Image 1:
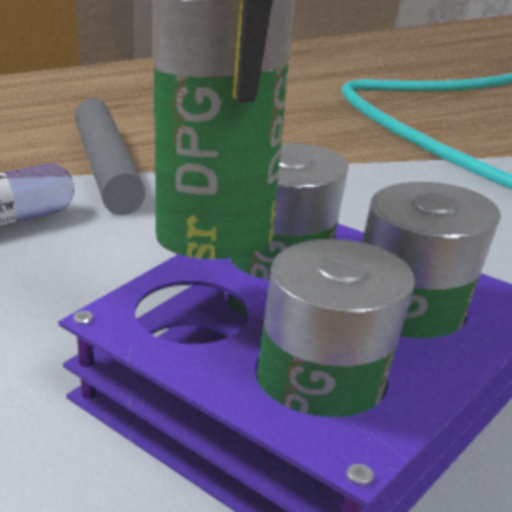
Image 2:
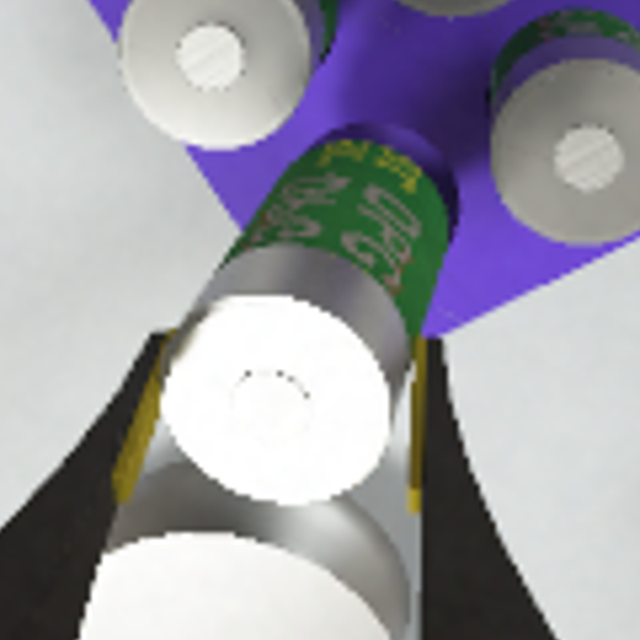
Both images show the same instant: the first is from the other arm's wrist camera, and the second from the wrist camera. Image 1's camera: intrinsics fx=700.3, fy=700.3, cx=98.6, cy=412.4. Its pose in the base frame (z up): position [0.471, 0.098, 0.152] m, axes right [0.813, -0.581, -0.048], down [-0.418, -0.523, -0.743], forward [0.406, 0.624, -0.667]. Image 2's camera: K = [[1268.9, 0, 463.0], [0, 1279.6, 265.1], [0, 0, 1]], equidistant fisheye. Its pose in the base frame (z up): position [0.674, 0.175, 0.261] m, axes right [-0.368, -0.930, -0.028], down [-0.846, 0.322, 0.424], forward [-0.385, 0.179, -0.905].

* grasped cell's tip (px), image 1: (213,235)
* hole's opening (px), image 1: (191,310)
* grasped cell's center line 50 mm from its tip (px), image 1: (221,39)
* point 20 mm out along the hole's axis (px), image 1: (194,252)
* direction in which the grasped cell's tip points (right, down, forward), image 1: [0.06, 0.80, 0.60]
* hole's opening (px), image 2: (372,205)
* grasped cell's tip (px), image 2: (357,227)
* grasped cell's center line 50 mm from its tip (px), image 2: (291,364)
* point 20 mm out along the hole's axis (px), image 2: (362,247)
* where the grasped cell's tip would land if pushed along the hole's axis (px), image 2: (370,178)
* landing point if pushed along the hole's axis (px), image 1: (208,306)

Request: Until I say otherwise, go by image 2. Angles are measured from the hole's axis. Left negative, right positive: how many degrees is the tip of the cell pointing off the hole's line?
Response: 5°

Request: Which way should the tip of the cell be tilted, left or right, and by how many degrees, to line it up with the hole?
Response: Left, 5 degrees

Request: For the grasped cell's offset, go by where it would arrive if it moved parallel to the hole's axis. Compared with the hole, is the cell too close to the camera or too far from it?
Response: Too close

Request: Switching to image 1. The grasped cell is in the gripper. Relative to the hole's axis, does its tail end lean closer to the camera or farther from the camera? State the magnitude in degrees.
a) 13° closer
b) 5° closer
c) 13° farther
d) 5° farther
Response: d

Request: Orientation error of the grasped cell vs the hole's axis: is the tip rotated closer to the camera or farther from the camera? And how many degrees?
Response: closer, 5°
